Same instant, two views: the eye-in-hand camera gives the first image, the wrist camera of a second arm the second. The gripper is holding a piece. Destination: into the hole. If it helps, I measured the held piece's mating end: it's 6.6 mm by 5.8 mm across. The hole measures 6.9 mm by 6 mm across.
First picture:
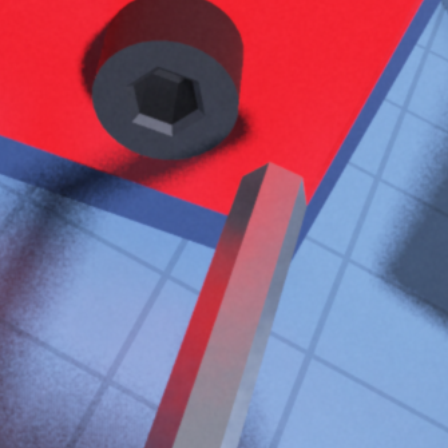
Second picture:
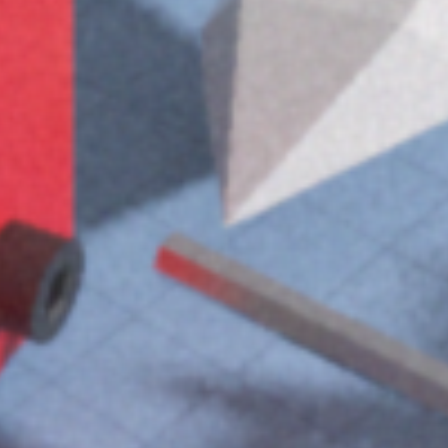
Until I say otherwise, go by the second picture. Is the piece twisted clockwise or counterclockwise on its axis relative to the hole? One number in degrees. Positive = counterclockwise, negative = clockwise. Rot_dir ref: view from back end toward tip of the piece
1

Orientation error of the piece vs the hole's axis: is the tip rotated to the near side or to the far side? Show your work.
If it were straight, the piece would be seen about 72° from end-on
It's seen about 65° from end-on
Its back end leans 72 - 65 = 7° to the near side, so its tip points to the far side
Answer: Far side

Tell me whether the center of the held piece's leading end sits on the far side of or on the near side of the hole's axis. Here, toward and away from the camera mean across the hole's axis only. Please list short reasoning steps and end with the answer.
The second picture: tip at [165, 253], hole at [59, 292]
The first picture: tip at [275, 188], hole at [165, 101]
Let g be the gap along the axis, d the offset away from the second picture's camera, and s the offset downward in the second picture
s ≈ -9.5 mm
In the second picture it looks 11.3 mm out along the axis: 0.94 g + 0.35 d + 0.01 s = 11.3
In the first picture it looks 11.6 mm across the axis (right is positive): 0.54 d - 0.84 s = 11.6
Solving: g = 9.6 mm, d = 6.7 mm
Answer: Far side
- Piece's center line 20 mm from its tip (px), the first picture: [229, 330]
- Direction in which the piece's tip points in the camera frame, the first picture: [0.25, -0.47, 0.85]
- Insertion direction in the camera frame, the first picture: [0.10, -0.53, 0.84]
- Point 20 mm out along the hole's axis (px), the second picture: [197, 343]
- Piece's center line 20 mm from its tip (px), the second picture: [293, 316]
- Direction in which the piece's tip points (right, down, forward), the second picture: [-0.79, -0.41, 0.46]
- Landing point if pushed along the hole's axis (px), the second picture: [99, 230]
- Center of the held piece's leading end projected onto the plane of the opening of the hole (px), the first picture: [279, 125]

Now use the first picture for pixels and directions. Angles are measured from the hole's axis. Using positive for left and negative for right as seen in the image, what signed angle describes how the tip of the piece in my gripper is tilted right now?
-9°
